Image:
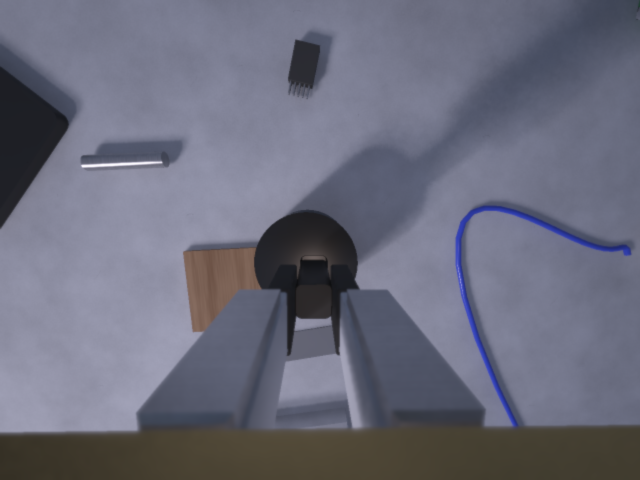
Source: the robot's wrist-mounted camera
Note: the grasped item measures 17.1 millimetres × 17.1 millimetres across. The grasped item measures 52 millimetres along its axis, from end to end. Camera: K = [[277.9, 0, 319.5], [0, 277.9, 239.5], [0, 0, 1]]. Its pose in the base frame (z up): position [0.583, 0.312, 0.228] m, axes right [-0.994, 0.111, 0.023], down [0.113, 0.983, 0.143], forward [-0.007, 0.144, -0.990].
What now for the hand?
It's lined up and straight, so slide it straight in.
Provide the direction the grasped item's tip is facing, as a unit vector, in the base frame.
[0.00, 0.00, -1.00]
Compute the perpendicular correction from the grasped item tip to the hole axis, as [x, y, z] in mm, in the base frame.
[-0.3, 0.0, 0.0]
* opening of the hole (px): [313, 268]
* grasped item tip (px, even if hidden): [313, 272]
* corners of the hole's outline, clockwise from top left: [300, 256], [327, 256], [326, 281], [300, 281]
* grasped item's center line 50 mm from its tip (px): [313, 300]
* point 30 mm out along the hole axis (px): [314, 281]
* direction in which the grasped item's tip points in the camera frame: [-0.02, -0.14, 0.99]
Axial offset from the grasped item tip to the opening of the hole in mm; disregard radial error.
Hard to tell when looking along the axis: roughly 5 to 25 mm. A look from the side would settle it.
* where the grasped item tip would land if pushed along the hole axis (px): [313, 268]
